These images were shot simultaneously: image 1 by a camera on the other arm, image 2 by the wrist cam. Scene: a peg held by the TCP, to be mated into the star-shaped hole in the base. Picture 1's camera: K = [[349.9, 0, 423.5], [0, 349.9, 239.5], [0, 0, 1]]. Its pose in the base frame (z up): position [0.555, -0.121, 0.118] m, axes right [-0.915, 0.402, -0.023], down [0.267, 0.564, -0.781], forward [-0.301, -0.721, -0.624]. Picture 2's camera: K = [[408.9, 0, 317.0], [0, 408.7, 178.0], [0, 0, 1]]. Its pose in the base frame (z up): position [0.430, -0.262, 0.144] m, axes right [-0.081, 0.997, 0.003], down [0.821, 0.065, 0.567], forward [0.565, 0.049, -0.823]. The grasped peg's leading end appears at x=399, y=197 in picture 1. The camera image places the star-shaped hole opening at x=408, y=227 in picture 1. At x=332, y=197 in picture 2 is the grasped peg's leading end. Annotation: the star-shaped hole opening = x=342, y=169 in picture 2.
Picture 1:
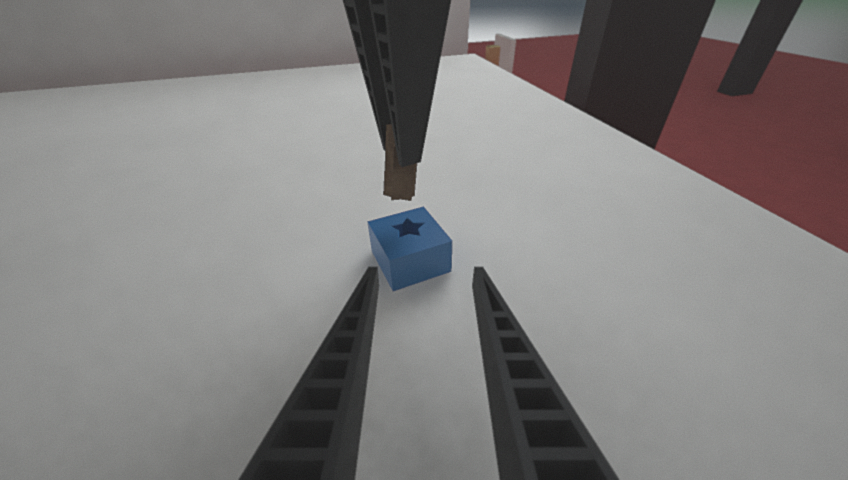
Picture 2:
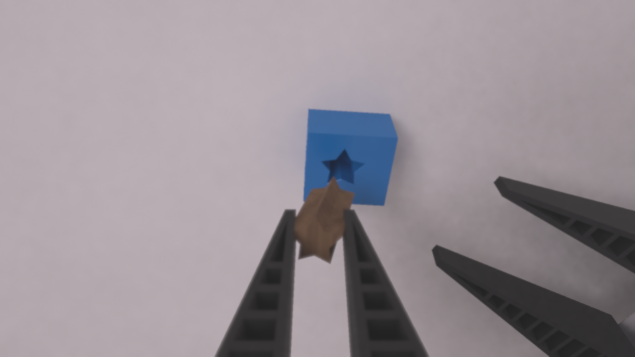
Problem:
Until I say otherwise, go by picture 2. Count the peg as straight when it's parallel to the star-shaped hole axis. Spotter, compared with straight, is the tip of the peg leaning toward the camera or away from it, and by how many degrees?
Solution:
Away from the camera, 15°
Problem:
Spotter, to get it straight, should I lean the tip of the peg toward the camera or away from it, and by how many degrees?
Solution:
Toward the camera, 15°
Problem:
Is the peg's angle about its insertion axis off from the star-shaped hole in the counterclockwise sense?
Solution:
Yes.
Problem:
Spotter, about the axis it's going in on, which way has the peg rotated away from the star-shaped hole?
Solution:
Counterclockwise
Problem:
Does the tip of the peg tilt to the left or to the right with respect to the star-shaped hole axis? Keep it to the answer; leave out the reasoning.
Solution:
Right
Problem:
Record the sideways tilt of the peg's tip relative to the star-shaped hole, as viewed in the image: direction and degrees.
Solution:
Right, 10°
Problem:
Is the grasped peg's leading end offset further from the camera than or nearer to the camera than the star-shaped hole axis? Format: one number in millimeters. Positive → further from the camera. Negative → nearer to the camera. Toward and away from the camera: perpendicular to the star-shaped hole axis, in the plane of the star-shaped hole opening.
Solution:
1.1
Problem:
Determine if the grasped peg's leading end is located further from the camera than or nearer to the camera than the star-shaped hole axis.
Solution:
Further
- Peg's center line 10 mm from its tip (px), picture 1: x=401, y=175
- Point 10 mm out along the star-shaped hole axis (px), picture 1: x=407, y=209
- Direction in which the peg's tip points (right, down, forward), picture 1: [-0.09, 0.92, 0.37]
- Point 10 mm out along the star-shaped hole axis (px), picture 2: x=344, y=184
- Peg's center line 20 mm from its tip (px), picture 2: x=321, y=224
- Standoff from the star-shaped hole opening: 15.2 mm
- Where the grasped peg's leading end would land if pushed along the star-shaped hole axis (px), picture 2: x=331, y=172
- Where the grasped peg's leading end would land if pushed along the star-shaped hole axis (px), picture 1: x=401, y=224
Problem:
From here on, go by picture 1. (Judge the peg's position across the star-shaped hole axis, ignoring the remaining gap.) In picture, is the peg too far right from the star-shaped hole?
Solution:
No
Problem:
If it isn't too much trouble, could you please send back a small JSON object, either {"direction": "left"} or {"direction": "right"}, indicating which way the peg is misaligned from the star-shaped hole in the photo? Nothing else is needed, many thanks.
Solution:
{"direction": "left"}
